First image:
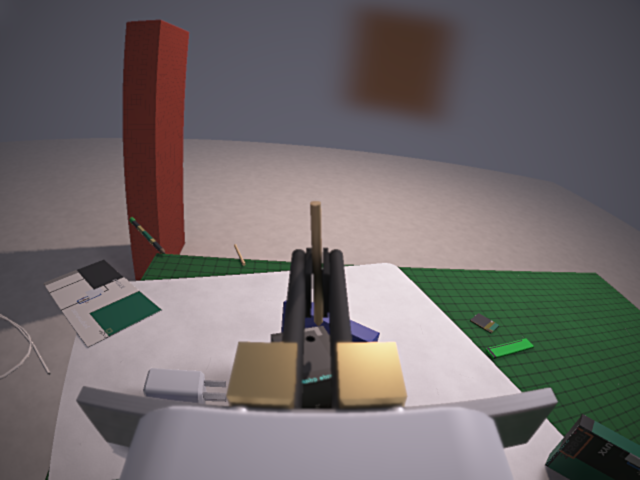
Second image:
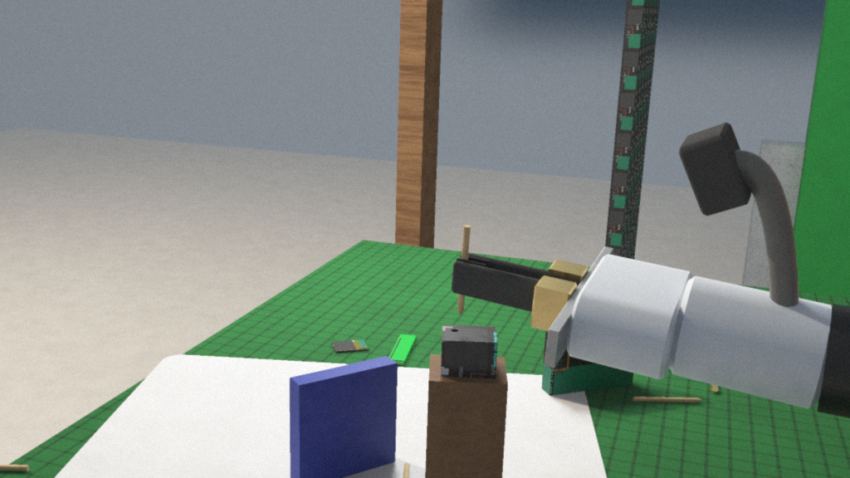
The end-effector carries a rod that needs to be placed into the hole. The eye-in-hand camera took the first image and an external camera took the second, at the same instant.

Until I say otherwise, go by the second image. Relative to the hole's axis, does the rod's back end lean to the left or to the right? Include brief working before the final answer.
Leading end at [460, 313]
50 mm back along its center line: [466, 239]
If it were straight, that would be at [463, 234]
The difference has a component of 2.6 px to the right
At about 1.68 px/mm, that's 2.6 / 1.68 = 1.5 mm
Its back end leans asin(1.5 / 50) = 2° that way, so its leading end points to the left
Final answer: Right
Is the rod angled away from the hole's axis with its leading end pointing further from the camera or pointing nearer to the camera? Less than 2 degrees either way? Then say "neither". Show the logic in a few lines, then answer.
If it were straight, the rod would be seen about 70° from end-on
It's seen about 61° from end-on
Its back end leans 70 - 61 = 9° nearer to the camera, so its leading end points further from the camera
Final answer: Further
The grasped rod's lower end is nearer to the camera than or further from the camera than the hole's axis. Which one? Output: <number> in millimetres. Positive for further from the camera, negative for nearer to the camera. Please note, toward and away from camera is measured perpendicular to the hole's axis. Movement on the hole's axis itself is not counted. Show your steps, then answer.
The second image: leading end at [460, 313], hole at [454, 330]
The first image: leading end at [318, 324], hole at [310, 338]
Let g be the gap along the axis, d the offset away from the second image's camera, and s the offset to the right in the second image
s ≈ 2.9 mm
In the second image it looks 10.5 mm out along the axis: 0.93 g + 0.36 d = 10.5
In the first image it looks 2.7 mm across the axis (right is positive): 0.91 d + 0.42 s = 2.7
Solving: g = 10.7 mm, d = 1.6 mm
Final answer: 1.6
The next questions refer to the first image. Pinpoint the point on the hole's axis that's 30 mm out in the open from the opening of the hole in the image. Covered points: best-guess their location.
[317, 285]
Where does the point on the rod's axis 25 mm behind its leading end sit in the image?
[317, 279]
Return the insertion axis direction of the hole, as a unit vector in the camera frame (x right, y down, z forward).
[-0.11, 0.90, 0.42]
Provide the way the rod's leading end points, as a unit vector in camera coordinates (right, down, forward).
[0.02, 0.87, 0.50]
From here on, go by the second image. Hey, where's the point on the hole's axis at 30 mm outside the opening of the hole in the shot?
[456, 284]
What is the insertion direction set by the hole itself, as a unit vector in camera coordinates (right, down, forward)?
[-0.03, 0.96, 0.26]
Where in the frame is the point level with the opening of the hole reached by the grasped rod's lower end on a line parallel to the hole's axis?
[459, 329]
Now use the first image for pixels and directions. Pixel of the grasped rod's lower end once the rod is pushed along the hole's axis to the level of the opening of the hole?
[315, 342]
